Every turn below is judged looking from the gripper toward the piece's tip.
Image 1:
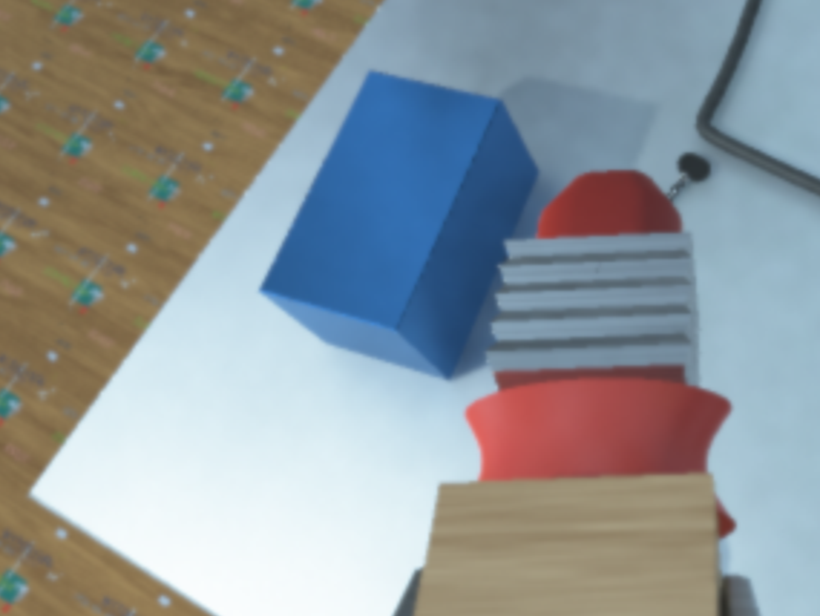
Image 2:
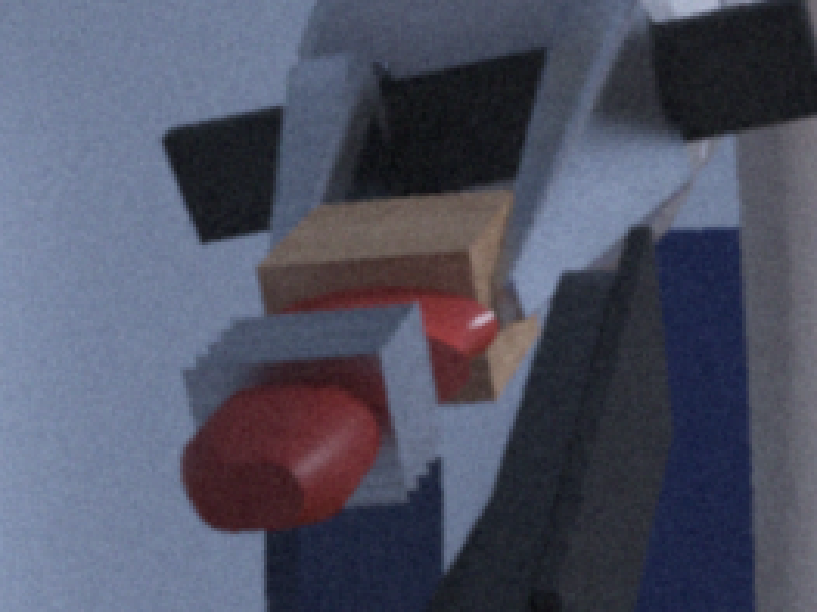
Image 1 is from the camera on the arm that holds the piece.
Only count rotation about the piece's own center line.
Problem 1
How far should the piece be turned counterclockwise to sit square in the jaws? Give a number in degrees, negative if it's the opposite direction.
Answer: -6.7
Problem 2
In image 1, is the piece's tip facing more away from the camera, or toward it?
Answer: Away
